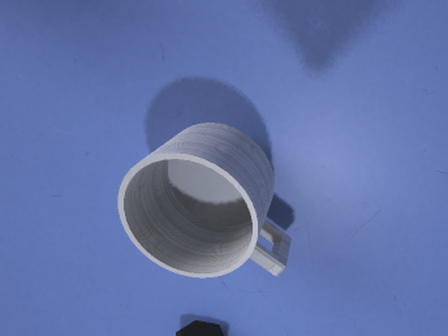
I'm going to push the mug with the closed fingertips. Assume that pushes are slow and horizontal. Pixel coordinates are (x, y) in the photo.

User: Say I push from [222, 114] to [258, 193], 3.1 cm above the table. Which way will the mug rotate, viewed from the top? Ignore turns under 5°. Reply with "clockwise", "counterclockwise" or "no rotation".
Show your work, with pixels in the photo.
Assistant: In the photo, it goes mostly down.
The center of mass is at [216, 199].
The push's line passes right of the center of mass.
Pushing down, right of the center of mass, turns it clockwise.
Answer: clockwise
